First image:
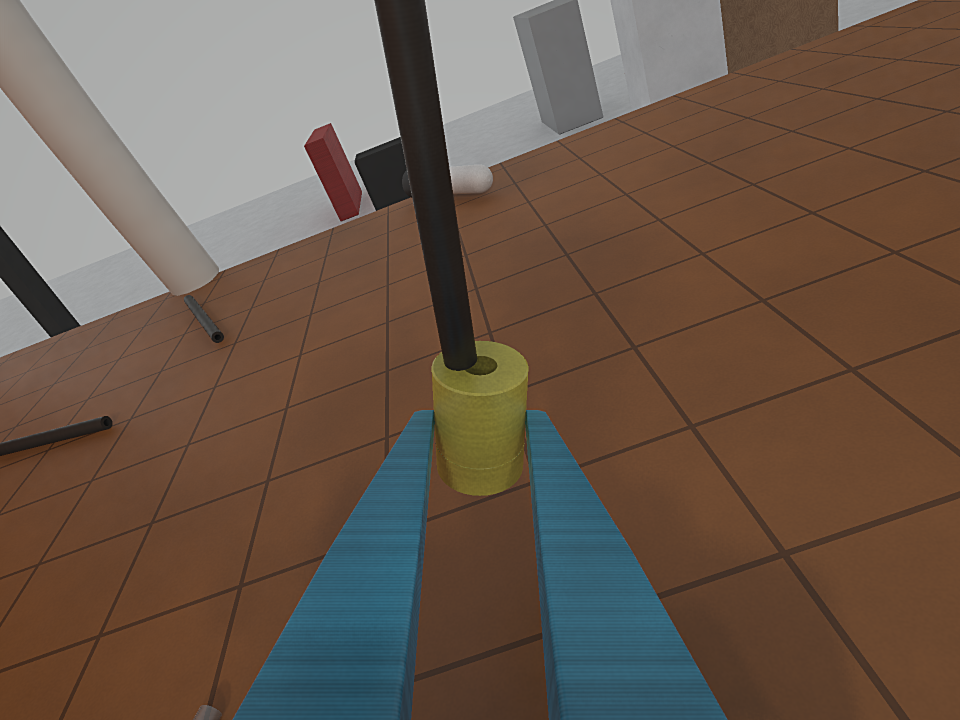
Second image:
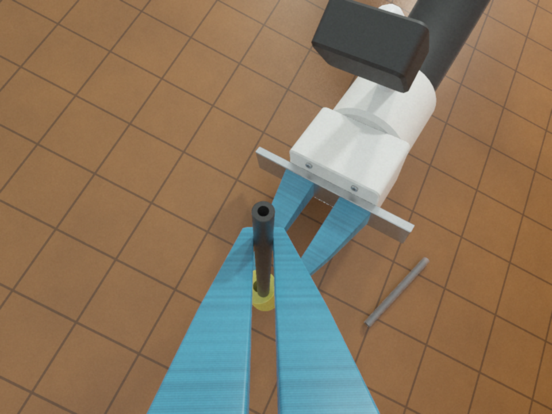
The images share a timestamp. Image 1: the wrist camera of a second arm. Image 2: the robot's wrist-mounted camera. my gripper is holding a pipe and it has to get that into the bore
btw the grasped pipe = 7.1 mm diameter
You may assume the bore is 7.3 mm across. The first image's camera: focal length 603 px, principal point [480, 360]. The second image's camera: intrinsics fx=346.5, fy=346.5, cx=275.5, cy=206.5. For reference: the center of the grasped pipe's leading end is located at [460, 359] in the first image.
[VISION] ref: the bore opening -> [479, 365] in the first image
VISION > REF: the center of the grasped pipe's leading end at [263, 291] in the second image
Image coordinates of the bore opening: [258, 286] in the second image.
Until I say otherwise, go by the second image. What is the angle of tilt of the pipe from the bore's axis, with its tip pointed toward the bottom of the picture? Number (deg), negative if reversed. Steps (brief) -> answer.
Tip at [263, 291]
50 mm back along its center line: [263, 266]
If it were straight, that would be at [247, 268]
The difference has a component of 1.8 px toward the top of the picture
At about 2.16 px/mm, that's 1.8 / 2.16 = 0.8 mm
Its tail end leans asin(0.8 / 50) = 1° that way, so its tip points toward the bottom of the picture
=> 1
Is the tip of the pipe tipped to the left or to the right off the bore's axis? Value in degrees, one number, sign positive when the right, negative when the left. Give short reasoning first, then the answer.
Tip at [263, 291]
50 mm back along its center line: [263, 266]
If it were straight, that would be at [247, 268]
The difference has a component of 15.7 px to the right
At about 2.17 px/mm, that's 15.7 / 2.17 = 7.2 mm
Its tail end leans asin(7.2 / 50) = 8° that way, so its tip points to the left
=> -8
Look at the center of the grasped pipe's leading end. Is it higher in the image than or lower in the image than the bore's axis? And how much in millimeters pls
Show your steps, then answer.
Tip at [263, 291], bore at [258, 286]
Gap along the axis ≈ 0.6 mm
Pushed straight in, it lands at [263, 291]
Its miss has a component of 5.5 px toward the bottom of the picture
Scale that way ≈ 1.71 px/mm
Offset = 5.5 / 1.71 = 3.2 mm
=> 3.2 mm lower
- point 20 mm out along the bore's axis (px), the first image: [479, 278]
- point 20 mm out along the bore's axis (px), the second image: [253, 278]
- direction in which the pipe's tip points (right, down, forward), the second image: [-0.03, 0.44, 0.90]
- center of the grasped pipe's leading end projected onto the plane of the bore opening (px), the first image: [460, 362]
